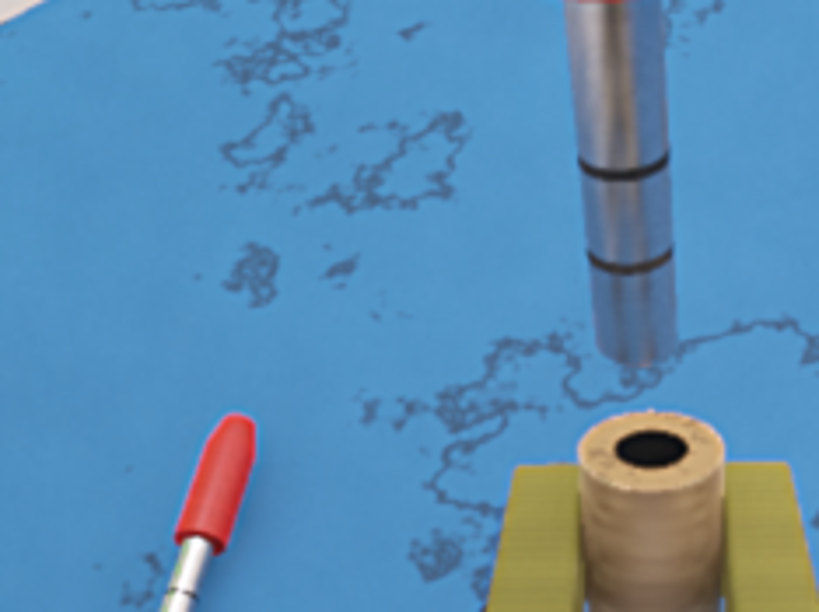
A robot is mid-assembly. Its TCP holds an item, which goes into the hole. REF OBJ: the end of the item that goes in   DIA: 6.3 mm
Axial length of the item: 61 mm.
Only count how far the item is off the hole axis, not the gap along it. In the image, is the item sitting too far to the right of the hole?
No
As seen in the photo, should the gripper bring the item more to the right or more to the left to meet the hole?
It should bring it more to the right.
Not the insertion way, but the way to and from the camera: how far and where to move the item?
6.4 mm farther from the camera
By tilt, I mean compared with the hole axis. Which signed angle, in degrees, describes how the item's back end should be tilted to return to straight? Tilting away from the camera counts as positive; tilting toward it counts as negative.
+9.0°
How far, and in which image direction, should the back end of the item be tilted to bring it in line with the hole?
2.3° to the right
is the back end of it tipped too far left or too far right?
left
